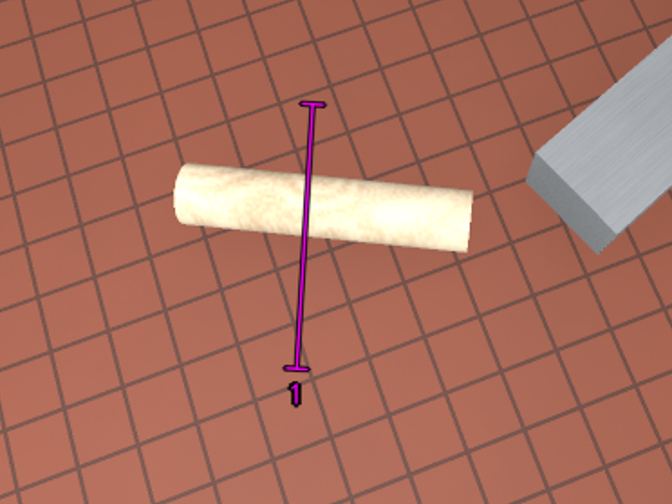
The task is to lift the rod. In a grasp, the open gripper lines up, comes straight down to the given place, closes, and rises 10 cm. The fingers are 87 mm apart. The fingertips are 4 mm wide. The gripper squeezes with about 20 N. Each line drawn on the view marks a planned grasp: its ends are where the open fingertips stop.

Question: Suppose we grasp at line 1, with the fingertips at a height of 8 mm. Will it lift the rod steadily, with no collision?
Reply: Yes
